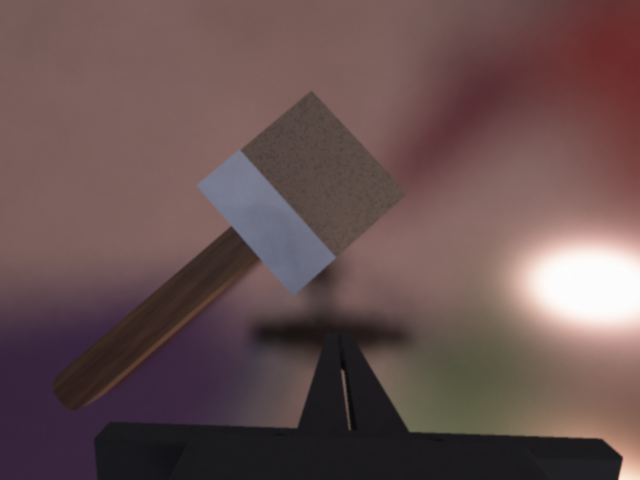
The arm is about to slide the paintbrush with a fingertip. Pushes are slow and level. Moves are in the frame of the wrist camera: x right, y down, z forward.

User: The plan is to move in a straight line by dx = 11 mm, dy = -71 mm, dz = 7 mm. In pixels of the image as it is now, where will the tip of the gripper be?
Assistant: (359, 184)

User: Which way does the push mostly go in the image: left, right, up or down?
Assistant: up

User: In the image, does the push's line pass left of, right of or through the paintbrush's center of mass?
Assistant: Right of it

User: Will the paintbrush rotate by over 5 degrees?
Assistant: Yes

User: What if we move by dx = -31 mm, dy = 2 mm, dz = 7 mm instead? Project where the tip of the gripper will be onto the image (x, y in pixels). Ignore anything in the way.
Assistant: (273, 334)

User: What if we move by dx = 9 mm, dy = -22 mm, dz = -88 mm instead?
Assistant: (427, 373)
